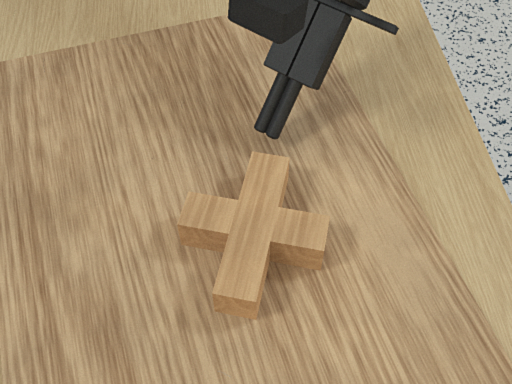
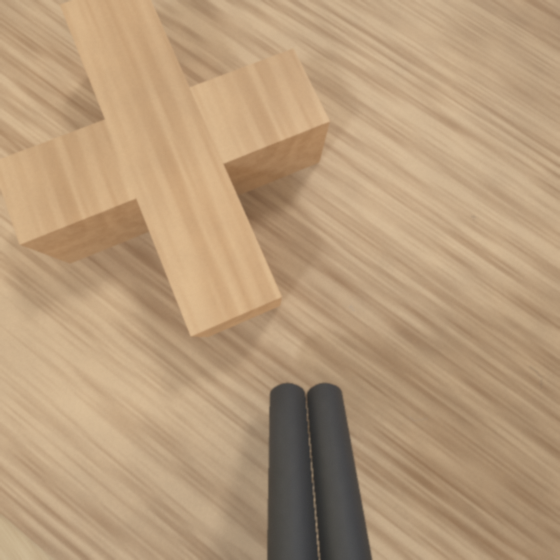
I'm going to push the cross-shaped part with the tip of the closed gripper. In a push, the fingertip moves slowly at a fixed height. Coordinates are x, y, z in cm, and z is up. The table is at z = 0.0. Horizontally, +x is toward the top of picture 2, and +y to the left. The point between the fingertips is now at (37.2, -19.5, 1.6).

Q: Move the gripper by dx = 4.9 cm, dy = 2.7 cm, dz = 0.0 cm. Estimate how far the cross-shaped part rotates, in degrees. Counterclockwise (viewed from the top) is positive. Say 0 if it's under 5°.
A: 0
